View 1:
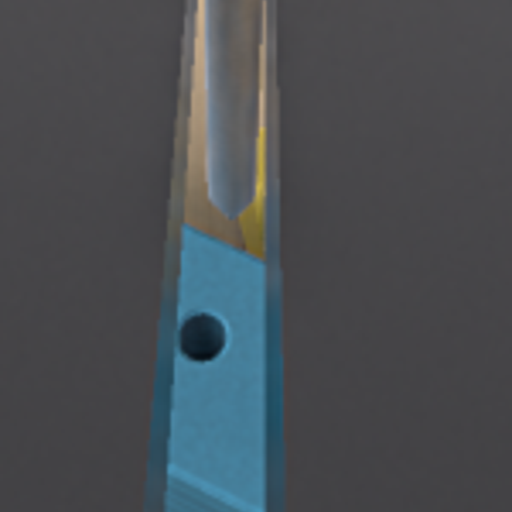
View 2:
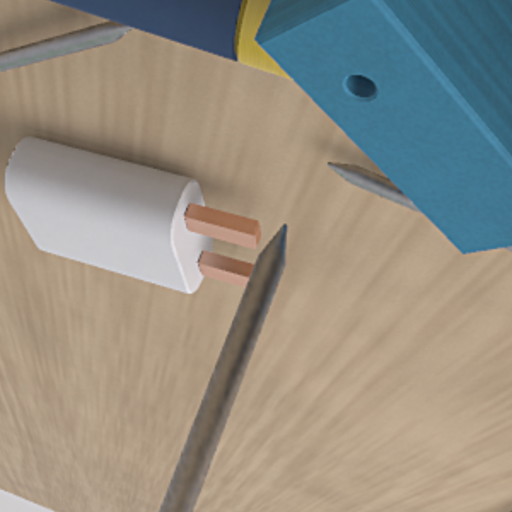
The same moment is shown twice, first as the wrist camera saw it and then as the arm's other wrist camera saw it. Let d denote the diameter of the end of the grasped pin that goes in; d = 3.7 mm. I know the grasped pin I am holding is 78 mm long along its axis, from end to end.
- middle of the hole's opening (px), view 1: (202, 335)
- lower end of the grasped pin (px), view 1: (231, 216)
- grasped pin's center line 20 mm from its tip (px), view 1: (232, 107)
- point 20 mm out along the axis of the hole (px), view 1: (204, 236)
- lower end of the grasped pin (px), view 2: (285, 225)
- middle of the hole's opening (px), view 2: (360, 88)
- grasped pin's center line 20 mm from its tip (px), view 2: (232, 362)
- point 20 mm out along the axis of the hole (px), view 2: (307, 217)
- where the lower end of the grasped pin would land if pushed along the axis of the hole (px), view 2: (343, 84)
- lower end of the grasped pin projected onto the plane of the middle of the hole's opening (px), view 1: (227, 326)
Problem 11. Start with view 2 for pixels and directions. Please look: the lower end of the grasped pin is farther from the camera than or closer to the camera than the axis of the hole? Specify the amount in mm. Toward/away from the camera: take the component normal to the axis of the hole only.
0.4 mm farther
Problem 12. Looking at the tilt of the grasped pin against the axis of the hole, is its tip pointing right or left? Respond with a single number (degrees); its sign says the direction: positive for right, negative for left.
-1
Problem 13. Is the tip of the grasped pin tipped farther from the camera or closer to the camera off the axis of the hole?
farther
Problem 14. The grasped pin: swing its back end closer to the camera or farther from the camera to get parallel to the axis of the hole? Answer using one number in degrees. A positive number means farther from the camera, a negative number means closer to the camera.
3
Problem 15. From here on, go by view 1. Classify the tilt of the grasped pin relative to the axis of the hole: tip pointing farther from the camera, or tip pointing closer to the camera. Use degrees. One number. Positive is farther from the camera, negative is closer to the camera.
4
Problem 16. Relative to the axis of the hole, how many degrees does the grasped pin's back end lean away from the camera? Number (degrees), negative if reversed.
-4
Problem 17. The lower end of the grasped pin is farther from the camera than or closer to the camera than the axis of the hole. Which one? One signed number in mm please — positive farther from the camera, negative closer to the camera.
0.8
